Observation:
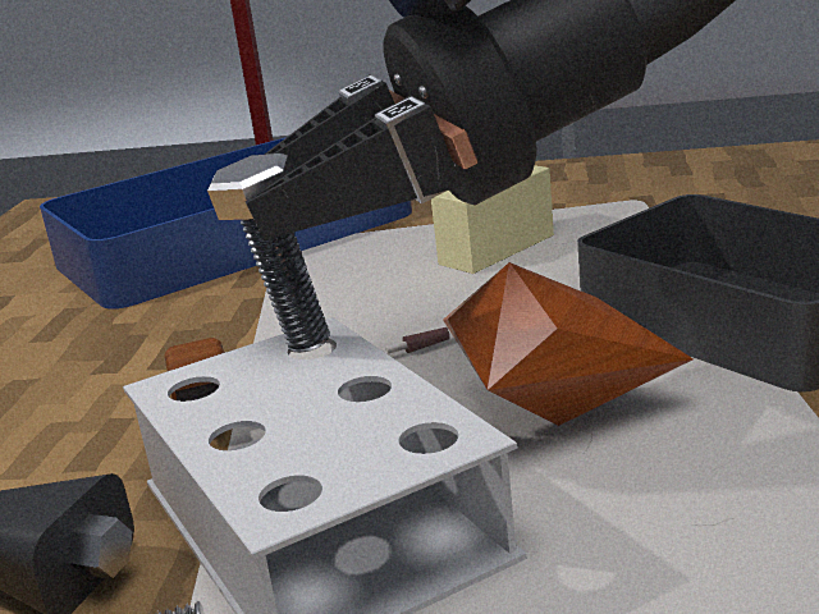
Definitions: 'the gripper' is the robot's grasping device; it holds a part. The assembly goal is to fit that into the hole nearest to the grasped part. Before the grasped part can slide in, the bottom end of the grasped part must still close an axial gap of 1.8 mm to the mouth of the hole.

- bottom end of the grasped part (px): (309, 341)
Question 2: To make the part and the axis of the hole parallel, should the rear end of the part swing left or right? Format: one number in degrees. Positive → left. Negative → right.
-9
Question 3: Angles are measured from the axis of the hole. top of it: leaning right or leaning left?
left
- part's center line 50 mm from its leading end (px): (272, 238)
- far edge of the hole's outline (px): (310, 338)
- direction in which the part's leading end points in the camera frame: [0.27, 0.86, 0.44]
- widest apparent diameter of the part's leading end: 42 px
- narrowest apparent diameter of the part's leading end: 18 px
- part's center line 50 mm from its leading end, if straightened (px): (291, 232)
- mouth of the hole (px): (312, 348)
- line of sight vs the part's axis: 64°
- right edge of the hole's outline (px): (336, 344)
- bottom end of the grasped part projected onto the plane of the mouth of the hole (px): (310, 345)
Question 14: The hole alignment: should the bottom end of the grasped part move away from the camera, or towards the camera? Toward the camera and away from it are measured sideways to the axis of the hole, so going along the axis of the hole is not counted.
towards
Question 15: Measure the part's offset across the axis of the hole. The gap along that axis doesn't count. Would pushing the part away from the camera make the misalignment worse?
Yes
